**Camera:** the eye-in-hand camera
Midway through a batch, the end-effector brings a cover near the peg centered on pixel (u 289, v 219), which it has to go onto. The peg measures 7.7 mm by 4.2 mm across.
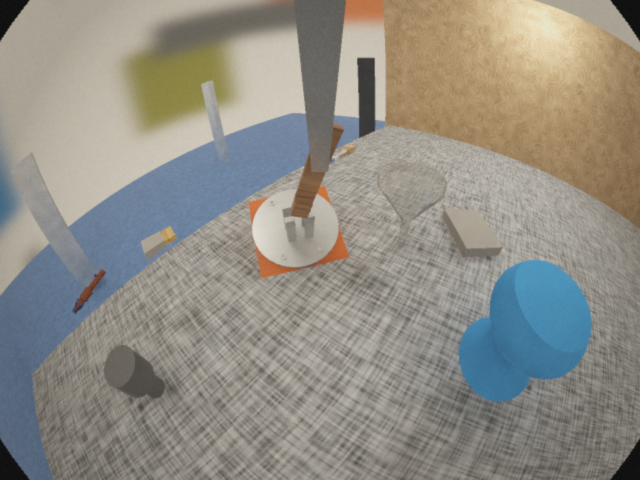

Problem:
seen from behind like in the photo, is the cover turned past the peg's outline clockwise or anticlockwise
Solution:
clockwise
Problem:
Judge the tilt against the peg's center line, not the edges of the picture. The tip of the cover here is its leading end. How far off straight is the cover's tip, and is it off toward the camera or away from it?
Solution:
7°, toward the camera
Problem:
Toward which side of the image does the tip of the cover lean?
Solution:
Left
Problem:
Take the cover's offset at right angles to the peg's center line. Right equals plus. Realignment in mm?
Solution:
-7.6 mm
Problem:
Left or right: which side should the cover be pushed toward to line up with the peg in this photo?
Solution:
left
